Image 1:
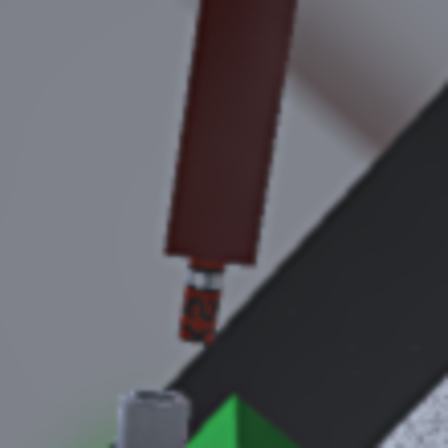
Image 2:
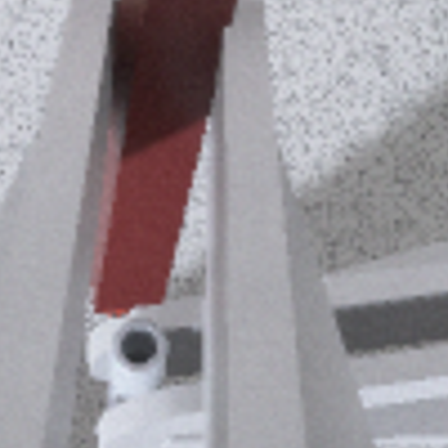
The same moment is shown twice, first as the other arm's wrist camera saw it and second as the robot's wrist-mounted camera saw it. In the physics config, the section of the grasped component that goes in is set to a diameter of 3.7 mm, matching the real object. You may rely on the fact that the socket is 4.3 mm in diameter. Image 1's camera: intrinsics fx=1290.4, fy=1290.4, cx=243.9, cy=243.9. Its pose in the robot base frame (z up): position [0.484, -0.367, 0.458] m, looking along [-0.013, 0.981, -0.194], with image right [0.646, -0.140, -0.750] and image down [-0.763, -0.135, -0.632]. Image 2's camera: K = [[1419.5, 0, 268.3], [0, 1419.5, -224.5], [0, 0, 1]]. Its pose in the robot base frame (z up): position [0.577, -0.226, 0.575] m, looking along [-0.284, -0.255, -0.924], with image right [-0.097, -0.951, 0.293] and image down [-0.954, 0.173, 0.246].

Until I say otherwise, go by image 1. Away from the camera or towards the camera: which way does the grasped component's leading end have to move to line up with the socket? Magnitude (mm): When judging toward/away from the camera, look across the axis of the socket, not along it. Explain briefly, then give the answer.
Image 1: tip at (195, 339), socket at (155, 396)
Image 2: tip at (116, 303), socket at (139, 346)
Let g be the gap along the axis, d the offset away from image 1's camera, and s the offset to the right in image 1
s ≈ 3.5 mm
In image 1 it looks 6.0 mm out along the axis: 0.97 g + 0.24 d = 6.0
In image 2 it looks -2.9 mm across the axis (right is positive): -0.98 d - 0.2 s = -2.9
Solving: g = 5.6 mm, d = 2.2 mm
Final answer: towards, 2.2 mm
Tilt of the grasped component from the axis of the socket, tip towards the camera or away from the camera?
away
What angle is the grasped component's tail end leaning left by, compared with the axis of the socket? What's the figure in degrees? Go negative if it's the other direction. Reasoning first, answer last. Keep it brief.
Tip at (195, 339)
30 mm back along its center line: (241, 38)
If it were straight, that would be at (222, 35)
The difference has a component of 18.8 px right
At about 10.42 px/mm, that's 18.8 / 10.42 = 1.8 mm
Its tail end leans asin(1.8 / 30) = 3° that way, so its tip points left
Final answer: -3
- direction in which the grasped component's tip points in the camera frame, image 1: [-0.15, 0.97, 0.20]
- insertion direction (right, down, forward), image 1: [-0.09, 0.99, 0.12]
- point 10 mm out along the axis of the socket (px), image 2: (141, 317)
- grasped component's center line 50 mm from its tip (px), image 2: (160, 77)
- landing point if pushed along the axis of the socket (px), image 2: (116, 319)
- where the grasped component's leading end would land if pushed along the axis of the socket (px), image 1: (191, 393)
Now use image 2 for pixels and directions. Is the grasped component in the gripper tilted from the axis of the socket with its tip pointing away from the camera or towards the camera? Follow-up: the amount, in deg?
towards, 4°
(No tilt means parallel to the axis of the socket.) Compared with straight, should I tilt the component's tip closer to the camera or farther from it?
Farther from the camera.
